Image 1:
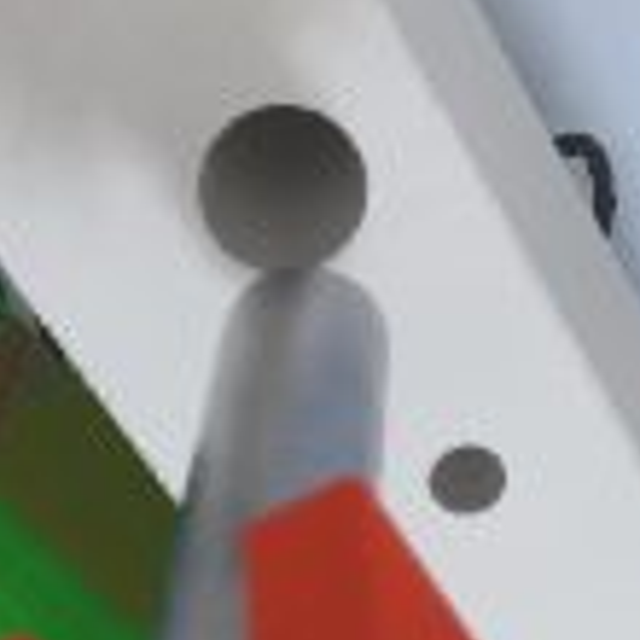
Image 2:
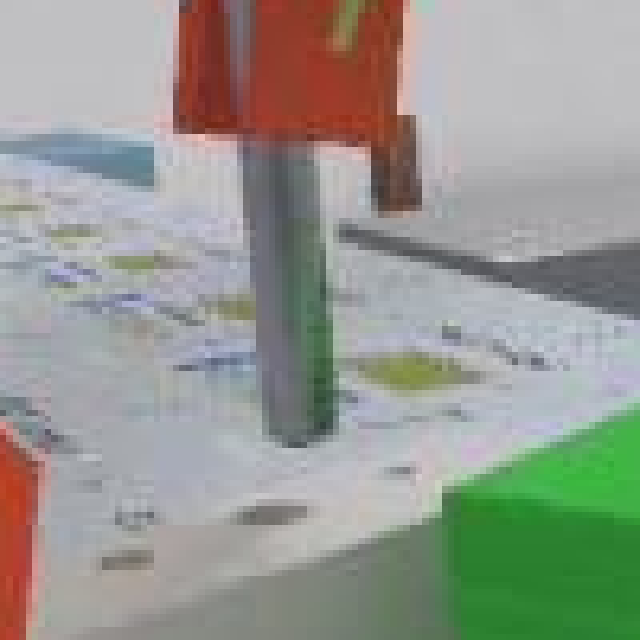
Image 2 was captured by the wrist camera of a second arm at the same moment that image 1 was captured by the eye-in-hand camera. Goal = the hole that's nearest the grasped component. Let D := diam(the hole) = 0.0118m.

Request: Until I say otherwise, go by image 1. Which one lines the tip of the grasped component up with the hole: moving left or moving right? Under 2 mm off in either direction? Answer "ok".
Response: left
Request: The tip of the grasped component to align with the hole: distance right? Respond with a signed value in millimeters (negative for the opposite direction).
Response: -2.6
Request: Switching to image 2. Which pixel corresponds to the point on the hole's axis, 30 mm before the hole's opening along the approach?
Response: (251, 315)
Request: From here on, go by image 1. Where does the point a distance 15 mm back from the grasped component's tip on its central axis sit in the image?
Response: (291, 441)
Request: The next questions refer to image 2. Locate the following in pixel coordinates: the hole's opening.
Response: (269, 514)
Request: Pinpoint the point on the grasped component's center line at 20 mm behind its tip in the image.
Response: (291, 308)
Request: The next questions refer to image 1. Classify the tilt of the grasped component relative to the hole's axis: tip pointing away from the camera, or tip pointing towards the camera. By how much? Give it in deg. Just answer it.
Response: away, 0.3 degrees
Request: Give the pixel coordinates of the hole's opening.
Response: (282, 191)
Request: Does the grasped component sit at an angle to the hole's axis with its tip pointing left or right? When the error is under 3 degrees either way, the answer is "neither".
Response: neither
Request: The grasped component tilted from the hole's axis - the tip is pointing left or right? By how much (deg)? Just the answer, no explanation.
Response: right, 1.5 degrees
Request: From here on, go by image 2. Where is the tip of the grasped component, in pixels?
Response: (303, 439)
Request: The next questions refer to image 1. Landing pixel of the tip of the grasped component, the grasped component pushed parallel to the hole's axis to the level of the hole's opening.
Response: (311, 279)
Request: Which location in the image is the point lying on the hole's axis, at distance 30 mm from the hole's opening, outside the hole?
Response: (259, 381)
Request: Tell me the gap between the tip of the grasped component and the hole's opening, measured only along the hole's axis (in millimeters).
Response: 10.2 mm
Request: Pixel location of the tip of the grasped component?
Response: (306, 340)
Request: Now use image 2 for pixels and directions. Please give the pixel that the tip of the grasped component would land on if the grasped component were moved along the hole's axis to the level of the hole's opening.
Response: (309, 505)
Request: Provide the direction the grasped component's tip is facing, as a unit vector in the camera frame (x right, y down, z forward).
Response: [0.09, 0.97, 0.21]
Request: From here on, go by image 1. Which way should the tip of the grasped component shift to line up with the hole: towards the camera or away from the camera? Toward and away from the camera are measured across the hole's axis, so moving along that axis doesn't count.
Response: towards
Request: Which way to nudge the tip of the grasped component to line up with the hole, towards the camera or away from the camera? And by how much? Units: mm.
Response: towards, 6.1 mm
